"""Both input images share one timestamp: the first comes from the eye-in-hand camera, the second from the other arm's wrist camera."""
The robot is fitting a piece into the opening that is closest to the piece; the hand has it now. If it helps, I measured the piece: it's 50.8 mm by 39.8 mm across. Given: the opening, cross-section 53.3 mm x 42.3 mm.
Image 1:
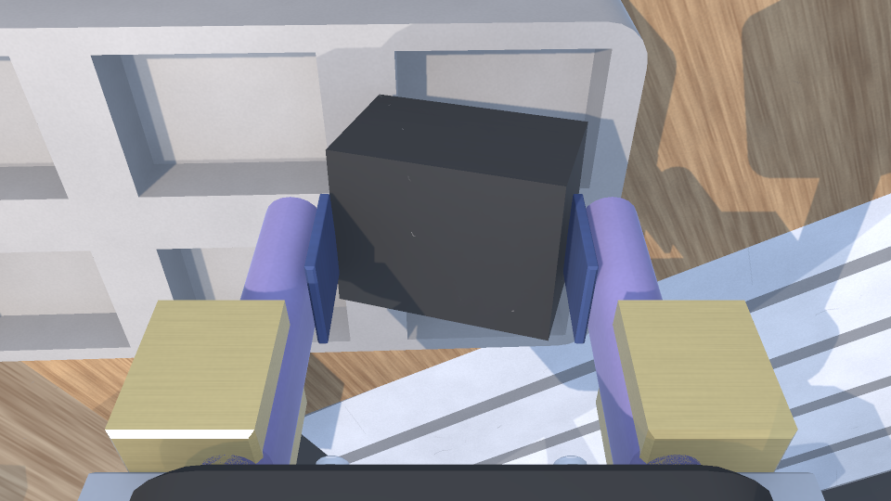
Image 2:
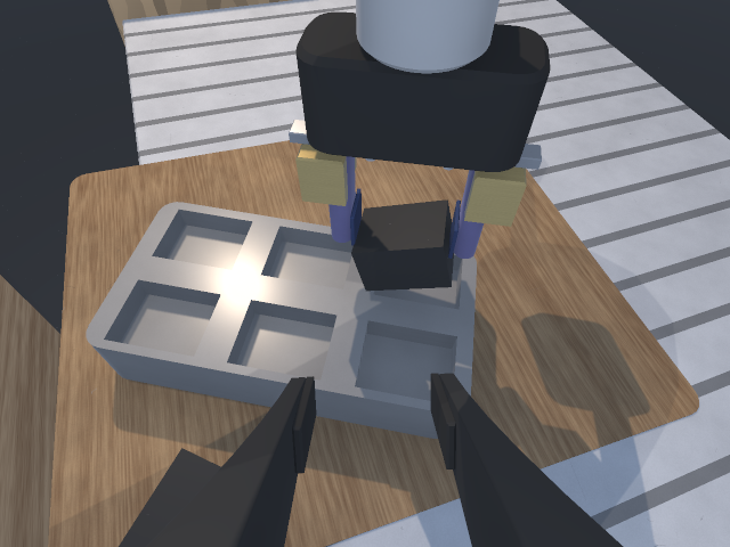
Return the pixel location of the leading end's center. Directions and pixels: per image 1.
[477, 181]
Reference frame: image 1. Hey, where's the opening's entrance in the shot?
[499, 125]
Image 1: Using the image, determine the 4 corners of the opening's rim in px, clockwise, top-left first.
[394, 51], [612, 48], [589, 188], [400, 192]
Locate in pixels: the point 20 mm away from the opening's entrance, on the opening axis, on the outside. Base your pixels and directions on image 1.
[507, 168]
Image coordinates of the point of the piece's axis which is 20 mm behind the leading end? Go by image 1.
[455, 222]
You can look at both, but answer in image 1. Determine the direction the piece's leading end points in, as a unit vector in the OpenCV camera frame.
[0.28, -0.54, 0.79]
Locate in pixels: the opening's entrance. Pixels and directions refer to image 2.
[419, 274]
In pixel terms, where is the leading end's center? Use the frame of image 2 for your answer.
[411, 264]
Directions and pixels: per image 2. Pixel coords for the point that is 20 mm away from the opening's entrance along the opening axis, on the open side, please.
[424, 255]
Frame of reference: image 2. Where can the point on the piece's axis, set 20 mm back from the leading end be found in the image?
[404, 240]
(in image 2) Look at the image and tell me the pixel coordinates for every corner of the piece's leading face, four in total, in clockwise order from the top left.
[376, 245], [455, 239], [451, 287], [365, 291]
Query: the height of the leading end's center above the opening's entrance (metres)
0.0165
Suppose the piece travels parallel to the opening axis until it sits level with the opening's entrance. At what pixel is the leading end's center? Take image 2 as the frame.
[408, 280]
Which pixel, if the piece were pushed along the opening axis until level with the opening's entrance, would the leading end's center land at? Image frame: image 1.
[472, 145]
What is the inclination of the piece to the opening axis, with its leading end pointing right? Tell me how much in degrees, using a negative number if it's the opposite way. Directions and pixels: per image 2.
19
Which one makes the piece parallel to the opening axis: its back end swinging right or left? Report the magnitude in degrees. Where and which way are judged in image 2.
19 deg right
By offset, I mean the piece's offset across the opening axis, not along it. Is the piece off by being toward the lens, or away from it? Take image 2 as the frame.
Toward the lens, 6.5 mm.
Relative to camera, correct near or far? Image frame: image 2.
Far
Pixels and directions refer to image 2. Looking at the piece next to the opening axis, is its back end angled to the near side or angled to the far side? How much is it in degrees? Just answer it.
5 deg to the far side
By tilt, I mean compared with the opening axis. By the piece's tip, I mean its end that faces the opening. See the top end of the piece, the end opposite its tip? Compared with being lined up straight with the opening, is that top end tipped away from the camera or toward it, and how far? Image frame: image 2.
Away from the camera, 5 degrees.
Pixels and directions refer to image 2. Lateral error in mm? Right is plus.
-6.4 mm
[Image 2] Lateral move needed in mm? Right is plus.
6.4 mm
